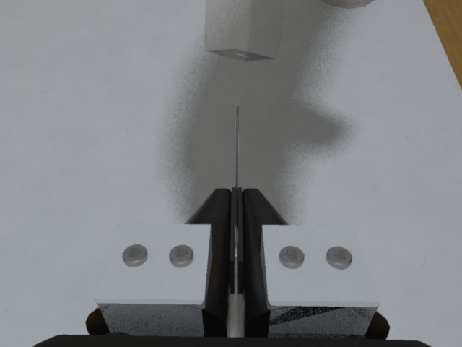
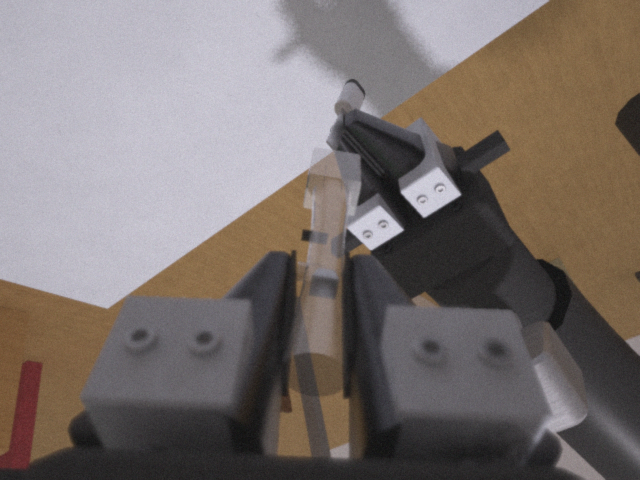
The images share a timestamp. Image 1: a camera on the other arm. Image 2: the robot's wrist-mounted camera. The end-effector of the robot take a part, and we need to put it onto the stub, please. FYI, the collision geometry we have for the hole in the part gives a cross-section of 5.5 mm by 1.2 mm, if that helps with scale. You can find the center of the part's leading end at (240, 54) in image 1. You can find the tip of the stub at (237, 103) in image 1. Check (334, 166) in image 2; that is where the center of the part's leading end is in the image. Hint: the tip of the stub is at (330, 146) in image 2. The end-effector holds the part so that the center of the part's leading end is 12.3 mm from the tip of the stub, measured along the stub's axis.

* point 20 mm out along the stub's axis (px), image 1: (237, 18)
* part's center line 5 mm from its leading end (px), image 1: (242, 31)
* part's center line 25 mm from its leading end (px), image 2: (331, 198)
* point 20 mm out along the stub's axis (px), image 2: (321, 167)
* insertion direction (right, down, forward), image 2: [0.17, -0.50, 0.85]
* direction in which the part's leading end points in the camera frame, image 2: [0.07, -0.50, 0.86]
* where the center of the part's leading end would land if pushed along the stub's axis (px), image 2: (339, 153)
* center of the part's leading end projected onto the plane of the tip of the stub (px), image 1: (239, 106)

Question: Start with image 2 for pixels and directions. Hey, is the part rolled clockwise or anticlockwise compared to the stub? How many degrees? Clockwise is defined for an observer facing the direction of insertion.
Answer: 41° anticlockwise

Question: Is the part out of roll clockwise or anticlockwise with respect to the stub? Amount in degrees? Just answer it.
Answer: 41° anticlockwise

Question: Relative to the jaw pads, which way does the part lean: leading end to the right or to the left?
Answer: right

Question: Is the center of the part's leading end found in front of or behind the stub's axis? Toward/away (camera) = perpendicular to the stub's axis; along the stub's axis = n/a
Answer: behind

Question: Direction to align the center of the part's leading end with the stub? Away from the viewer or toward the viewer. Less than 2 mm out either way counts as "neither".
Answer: neither

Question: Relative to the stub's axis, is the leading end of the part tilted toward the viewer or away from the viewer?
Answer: away

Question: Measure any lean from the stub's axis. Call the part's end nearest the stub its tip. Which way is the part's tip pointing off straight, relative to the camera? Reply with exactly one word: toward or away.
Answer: away

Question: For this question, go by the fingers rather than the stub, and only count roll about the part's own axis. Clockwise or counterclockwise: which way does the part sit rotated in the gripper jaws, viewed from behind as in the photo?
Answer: Clockwise
